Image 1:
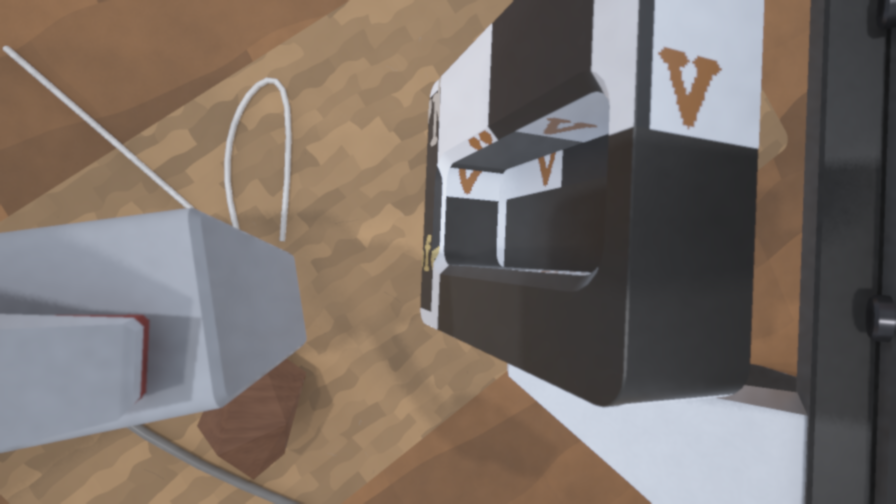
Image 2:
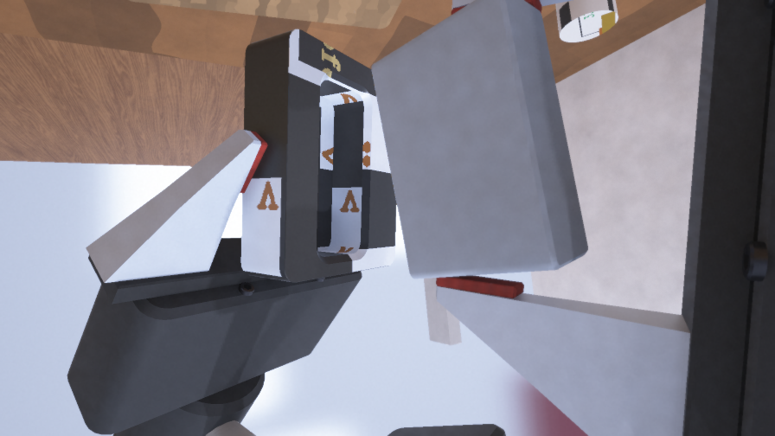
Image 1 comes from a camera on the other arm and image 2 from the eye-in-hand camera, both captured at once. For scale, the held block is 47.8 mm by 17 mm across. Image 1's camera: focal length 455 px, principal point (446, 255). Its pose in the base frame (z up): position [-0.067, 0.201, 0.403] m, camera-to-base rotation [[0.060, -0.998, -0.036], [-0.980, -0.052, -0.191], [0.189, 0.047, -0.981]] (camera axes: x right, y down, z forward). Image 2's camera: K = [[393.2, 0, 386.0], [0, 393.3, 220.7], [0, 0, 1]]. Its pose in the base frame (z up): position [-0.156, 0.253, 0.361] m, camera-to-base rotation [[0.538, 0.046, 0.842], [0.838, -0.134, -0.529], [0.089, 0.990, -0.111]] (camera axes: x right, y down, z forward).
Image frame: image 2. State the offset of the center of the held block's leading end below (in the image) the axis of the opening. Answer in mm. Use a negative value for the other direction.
1

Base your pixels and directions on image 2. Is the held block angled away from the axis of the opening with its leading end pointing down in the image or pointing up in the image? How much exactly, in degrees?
Down, 11.9°

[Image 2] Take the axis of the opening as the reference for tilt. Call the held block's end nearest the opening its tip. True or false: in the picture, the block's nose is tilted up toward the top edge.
False

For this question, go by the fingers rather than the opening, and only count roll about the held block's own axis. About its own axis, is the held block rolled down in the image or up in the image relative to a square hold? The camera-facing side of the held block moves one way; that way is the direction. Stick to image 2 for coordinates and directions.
Down

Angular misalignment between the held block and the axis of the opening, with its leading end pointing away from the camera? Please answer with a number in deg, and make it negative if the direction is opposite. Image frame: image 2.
10.4

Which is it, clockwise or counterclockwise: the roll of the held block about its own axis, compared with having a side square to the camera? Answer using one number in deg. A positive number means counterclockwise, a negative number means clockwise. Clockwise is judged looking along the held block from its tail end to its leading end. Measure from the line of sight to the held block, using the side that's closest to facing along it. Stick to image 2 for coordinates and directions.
-10.0

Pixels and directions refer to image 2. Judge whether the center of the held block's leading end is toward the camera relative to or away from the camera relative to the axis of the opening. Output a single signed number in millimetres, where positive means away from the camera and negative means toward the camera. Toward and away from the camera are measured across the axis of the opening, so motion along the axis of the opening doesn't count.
-16

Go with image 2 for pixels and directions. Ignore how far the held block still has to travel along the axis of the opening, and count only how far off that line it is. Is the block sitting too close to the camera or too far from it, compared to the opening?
Too close

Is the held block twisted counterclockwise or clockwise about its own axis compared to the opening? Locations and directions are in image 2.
Counterclockwise

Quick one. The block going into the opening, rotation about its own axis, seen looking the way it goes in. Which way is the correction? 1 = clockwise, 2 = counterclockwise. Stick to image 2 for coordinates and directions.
1
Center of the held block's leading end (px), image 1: (273, 300)
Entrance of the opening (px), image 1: (489, 202)
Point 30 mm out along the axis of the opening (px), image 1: (297, 183)
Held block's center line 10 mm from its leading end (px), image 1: (192, 313)
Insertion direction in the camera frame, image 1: [0.93, 0.04, 0.35]
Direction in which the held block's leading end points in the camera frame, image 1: [0.97, -0.16, 0.17]
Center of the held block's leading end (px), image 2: (413, 170)
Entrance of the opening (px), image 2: (346, 171)
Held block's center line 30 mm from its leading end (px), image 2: (539, 130)
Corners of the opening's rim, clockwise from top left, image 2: (325, 75), (369, 95), (365, 253), (320, 258)
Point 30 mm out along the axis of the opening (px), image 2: (434, 167)
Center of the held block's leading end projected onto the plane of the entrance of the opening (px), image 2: (309, 175)
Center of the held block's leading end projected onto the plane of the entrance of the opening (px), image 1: (492, 301)

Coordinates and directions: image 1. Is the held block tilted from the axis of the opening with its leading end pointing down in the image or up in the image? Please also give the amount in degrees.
Up, 12.0°
